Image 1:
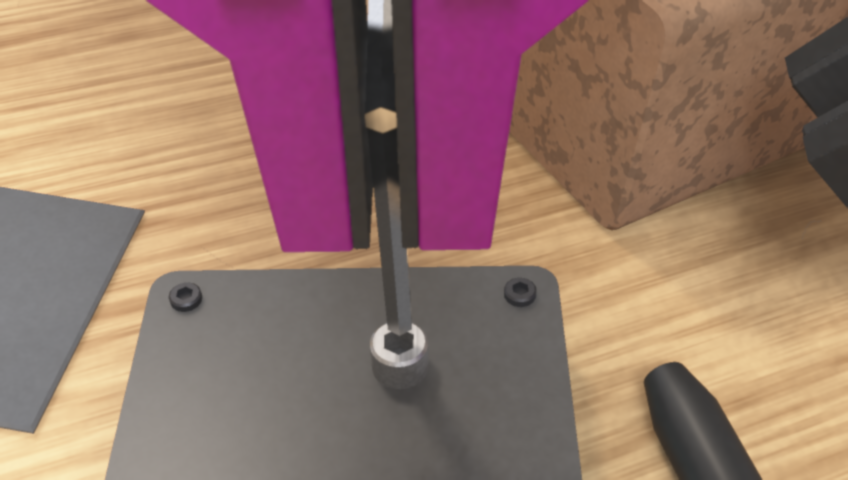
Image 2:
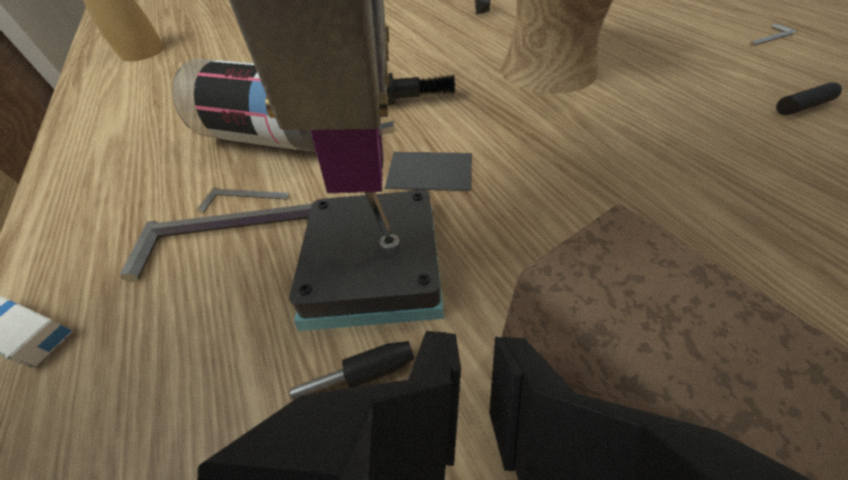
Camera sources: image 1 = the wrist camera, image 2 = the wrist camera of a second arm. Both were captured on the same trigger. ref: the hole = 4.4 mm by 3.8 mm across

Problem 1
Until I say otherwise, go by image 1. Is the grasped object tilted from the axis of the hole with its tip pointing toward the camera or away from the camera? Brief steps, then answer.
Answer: Tip at (399, 324)
30 mm back along its center line: (387, 176)
If it were straight, that would be at (389, 141)
The difference has a component of 31.4 px toward the camera
At about 6.54 px/mm, that's 31.4 / 6.54 = 4.8 mm
Its rear end leans asin(4.8 / 30) = 9° that way, so its tip points away from the camera
=> Away

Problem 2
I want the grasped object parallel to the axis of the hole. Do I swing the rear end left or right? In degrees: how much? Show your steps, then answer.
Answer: Tip at (399, 324)
30 mm back along its center line: (387, 176)
If it were straight, that would be at (389, 141)
The difference has a component of 3.6 px left
At about 9.78 px/mm, that's 3.6 / 9.78 = 0.4 mm
Its rear end leans asin(0.4 / 30) = 1° that way, so its tip points right
=> 1° right

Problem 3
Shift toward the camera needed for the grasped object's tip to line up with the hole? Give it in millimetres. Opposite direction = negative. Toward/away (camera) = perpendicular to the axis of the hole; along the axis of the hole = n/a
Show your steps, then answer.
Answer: Image 1: tip at (399, 324), hole at (398, 341)
Image 2: tip at (387, 234), hole at (389, 240)
Let g be the gap along the axis, d the offset away from image 1's camera, and s the offset to the right in image 1
s ≈ 0.3 mm
In image 1 it looks 2.1 mm out along the axis: 0.62 g + 0.79 d = 2.1
In image 2 it looks -0.1 mm across the axis (right is positive): 1.0 d - 0.08 s = -0.1
Solving: g = 3.5 mm, d = -0.1 mm
=> -0.1
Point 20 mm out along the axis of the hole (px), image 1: (392, 231)
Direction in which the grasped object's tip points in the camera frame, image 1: [0.02, 0.56, 0.83]
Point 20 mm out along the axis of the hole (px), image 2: (381, 198)
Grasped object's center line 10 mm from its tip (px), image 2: (379, 214)
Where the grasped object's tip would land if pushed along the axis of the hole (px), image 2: (389, 240)
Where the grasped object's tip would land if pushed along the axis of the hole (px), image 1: (400, 341)
